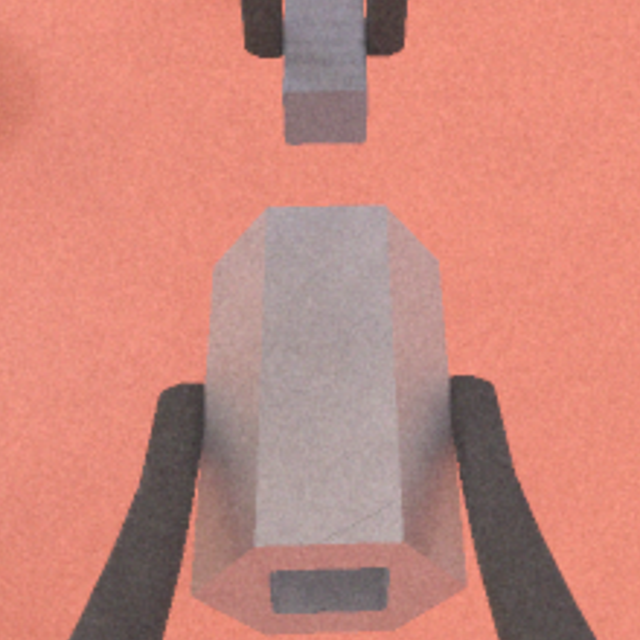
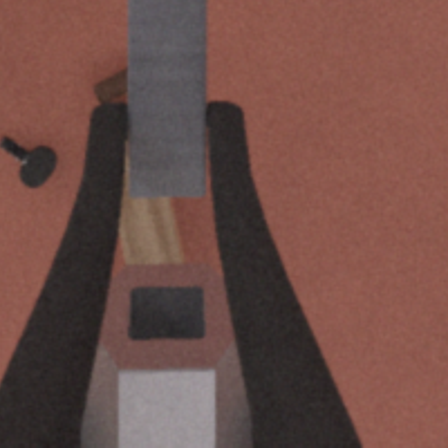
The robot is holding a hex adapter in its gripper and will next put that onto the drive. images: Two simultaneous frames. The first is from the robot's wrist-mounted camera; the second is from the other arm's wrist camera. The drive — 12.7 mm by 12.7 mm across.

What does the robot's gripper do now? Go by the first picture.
It's lined up and straight, so guide it straight on.
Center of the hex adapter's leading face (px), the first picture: (326, 261)
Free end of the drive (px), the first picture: (325, 118)
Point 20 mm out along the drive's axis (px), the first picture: (326, 230)
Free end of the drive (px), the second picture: (167, 176)
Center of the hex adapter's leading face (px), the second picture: (167, 312)
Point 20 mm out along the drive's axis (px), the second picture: (167, 285)
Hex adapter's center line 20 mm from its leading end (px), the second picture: (166, 417)
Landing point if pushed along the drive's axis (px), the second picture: (167, 176)
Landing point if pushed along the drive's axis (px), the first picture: (325, 118)
